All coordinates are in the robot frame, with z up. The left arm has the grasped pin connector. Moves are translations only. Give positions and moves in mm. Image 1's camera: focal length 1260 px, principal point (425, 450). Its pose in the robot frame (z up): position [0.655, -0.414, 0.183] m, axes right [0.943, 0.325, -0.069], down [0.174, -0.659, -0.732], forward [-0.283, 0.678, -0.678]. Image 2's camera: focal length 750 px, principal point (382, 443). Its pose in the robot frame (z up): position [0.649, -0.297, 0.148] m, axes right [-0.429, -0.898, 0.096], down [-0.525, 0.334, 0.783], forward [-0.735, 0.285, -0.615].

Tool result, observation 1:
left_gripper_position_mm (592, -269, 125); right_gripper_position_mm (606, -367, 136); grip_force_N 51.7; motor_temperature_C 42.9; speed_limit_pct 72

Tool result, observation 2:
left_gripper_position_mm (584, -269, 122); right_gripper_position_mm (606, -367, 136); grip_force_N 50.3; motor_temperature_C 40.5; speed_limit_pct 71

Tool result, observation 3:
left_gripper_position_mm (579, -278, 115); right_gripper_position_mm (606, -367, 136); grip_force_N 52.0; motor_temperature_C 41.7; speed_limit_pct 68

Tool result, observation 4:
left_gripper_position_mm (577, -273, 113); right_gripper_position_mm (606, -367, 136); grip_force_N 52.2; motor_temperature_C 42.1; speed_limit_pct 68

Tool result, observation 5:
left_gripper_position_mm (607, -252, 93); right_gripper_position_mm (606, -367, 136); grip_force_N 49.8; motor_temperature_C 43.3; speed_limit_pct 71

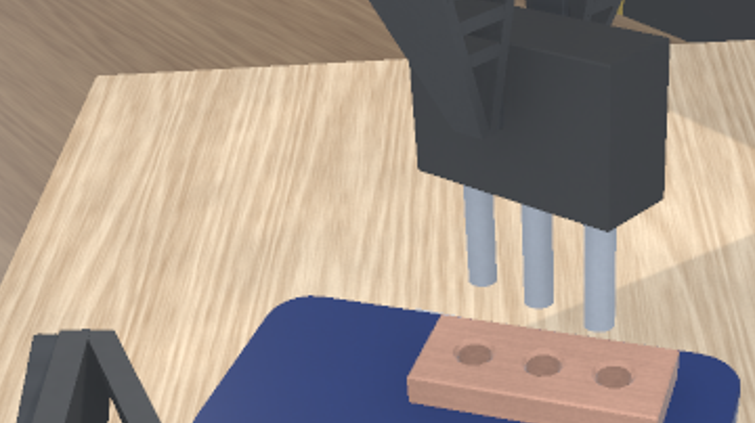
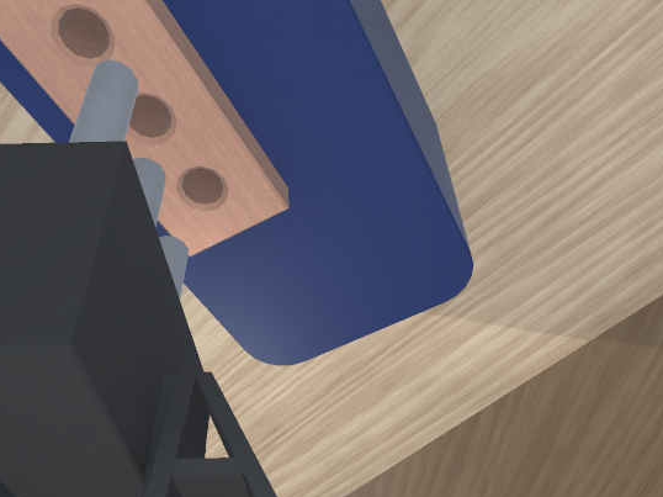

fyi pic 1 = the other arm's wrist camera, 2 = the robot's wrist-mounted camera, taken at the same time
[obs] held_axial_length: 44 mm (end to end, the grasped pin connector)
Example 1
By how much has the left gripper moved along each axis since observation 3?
(28, 26, -22)
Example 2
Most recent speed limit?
71%
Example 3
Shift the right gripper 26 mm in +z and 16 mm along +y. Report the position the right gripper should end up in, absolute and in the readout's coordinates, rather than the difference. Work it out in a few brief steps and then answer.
Now at (606, -367, 136)
Move by (0, 16, 26)
x: 606 + 0 = 606
y: -367 + 16 = -351
z: 136 + 26 = 162
=> (606, -351, 162)
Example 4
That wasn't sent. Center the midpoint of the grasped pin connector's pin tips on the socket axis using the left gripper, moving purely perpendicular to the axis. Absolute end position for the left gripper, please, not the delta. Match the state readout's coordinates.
(607, -251, 93)
